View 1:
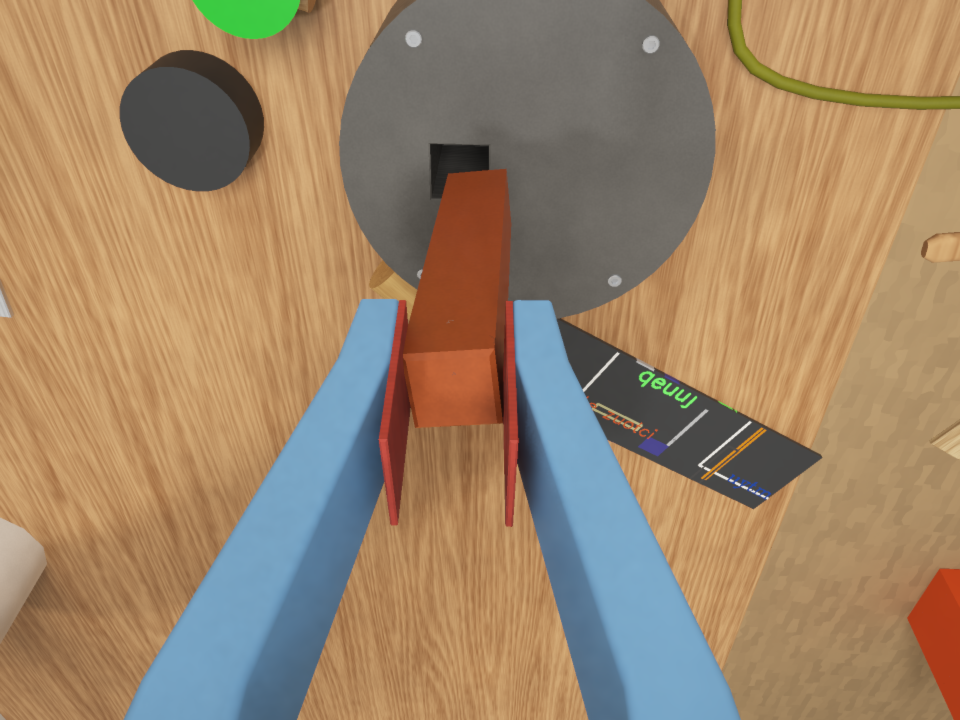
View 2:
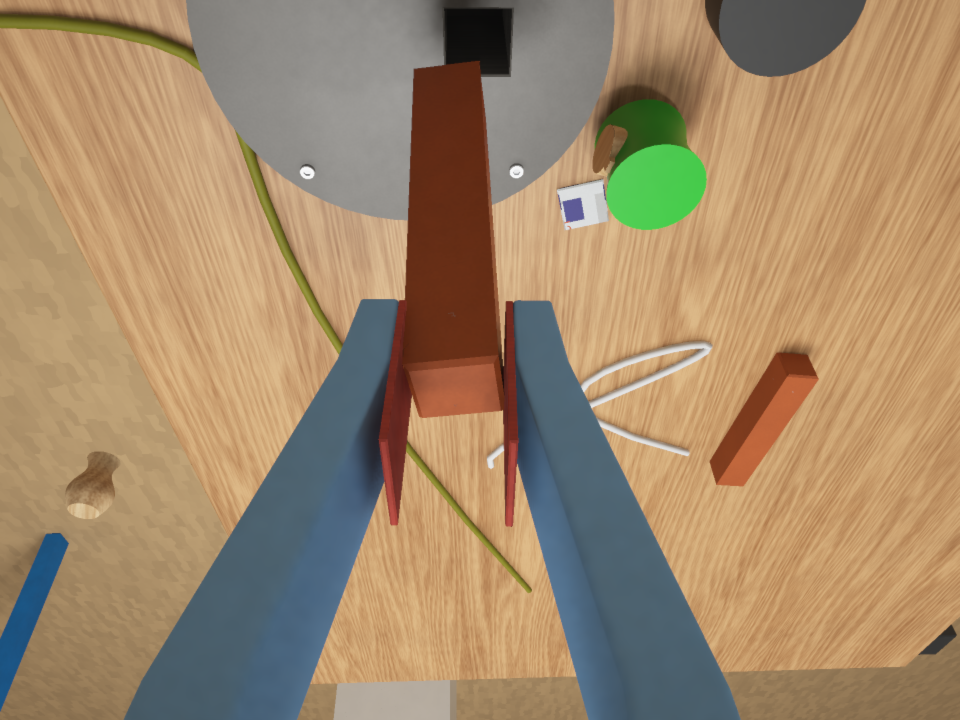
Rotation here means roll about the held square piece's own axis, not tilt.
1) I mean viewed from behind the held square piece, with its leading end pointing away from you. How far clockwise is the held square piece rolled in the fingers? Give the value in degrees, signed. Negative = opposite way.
-6

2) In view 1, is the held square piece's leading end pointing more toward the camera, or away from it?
Away
